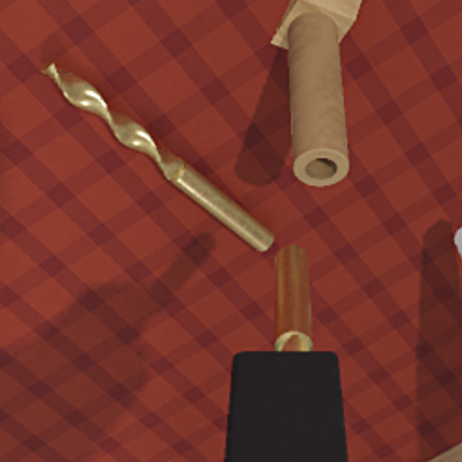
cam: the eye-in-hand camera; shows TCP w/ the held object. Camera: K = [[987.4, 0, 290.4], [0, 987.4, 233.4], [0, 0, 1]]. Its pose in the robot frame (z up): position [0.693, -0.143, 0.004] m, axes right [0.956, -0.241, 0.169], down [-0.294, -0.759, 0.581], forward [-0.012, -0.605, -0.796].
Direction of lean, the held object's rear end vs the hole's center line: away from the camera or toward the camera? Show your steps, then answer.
If it were straight, the held object would be seen about 54° from end-on
It's seen about 26° from end-on
Its rear end leans 54 - 26 = 28° toward the camera, so its leading end points away from the camera
Answer: toward

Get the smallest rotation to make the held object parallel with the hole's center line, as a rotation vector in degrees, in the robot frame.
[26, -5, 4]

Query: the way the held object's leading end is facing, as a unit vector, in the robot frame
[0.11, -0.22, -0.97]

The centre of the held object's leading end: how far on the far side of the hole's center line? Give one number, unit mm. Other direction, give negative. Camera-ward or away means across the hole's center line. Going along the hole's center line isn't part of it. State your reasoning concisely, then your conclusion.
Leading end at (291, 257), hole at (321, 169)
Gap along the axis ≈ 23.5 mm
Pushed straight in, it lands at (288, 170)
Its miss has a component of 0.0 px toward the camera
Scale that way ≈ 3.06 px/mm
Offset = 0.0 / 3.06 = 0.0 mm
Answer: 0.0

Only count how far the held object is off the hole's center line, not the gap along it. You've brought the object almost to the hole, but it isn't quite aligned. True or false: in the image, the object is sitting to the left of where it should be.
True

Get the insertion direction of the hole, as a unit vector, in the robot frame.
[0.20, 0.24, -0.95]

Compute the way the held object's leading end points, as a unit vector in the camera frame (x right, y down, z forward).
[-0.01, -0.42, 0.91]

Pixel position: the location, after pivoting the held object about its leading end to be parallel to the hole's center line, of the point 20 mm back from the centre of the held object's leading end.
(295, 342)

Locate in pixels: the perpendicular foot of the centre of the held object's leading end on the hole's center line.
(326, 256)
